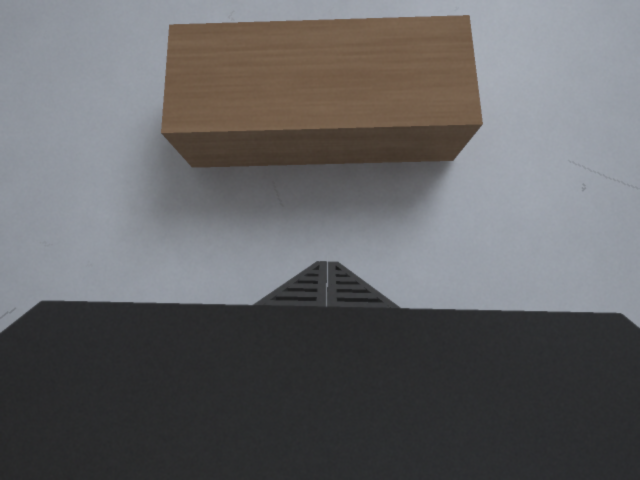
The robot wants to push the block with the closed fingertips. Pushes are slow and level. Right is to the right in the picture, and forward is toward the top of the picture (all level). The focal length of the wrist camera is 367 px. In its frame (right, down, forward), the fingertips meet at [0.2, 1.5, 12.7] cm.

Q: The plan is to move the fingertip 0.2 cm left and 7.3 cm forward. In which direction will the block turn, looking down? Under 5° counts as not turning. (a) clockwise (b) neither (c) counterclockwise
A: b

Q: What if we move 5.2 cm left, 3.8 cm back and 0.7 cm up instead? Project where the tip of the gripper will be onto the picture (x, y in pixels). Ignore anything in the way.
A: [159, 404]

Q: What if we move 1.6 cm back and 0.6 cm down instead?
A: [327, 329]
